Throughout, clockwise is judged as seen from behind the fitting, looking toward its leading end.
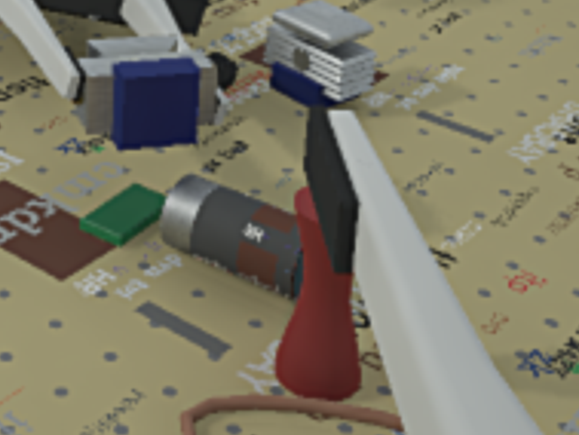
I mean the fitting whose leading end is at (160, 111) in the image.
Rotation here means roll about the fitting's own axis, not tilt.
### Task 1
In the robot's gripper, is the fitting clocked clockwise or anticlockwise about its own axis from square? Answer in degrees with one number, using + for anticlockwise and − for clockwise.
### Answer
-15

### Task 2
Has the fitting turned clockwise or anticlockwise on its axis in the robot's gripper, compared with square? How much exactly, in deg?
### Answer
clockwise, 15°
